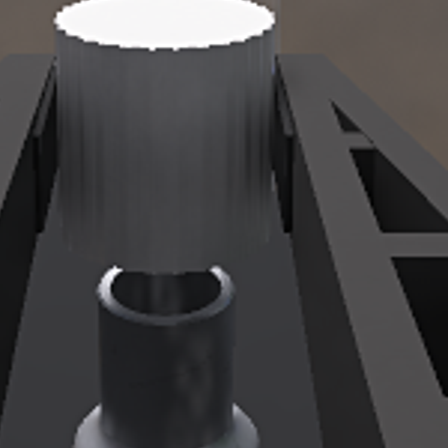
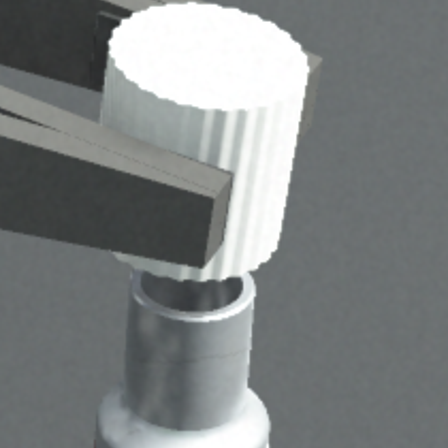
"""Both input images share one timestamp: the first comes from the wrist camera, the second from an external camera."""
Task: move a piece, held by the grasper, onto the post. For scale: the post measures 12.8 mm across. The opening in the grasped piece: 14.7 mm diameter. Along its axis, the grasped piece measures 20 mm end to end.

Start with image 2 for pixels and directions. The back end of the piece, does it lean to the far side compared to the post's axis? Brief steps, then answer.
If it were straight, the piece would be seen about 57° from end-on
It's seen about 56° from end-on
Its back end leans 57 - 56 = 1° to the near side, so its leading end points to the far side
=> no
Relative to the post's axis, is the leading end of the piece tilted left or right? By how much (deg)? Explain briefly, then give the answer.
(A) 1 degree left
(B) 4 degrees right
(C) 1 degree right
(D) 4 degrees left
Leading end at [183, 224]
10 mm back along its center line: [195, 141]
If it were straight, that would be at [188, 138]
The difference has a component of 7.5 px right
At about 10.18 px/mm, that's 7.5 / 10.18 = 0.7 mm
Its back end leans asin(0.7 / 10) = 4° that way, so its leading end points left
=> D
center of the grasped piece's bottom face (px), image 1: [165, 228]
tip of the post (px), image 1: [165, 286]
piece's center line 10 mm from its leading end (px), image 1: [165, 124]
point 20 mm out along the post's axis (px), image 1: [164, 88]
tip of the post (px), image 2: [192, 283]
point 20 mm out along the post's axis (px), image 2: [203, 113]
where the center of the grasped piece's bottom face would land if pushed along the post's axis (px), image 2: [179, 279]
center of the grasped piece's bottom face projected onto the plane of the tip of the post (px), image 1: [165, 293]
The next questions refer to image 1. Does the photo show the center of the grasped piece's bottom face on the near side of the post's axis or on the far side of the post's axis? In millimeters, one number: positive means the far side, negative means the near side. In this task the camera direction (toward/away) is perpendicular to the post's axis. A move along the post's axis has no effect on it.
-1.3
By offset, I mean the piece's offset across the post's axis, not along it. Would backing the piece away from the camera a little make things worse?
No
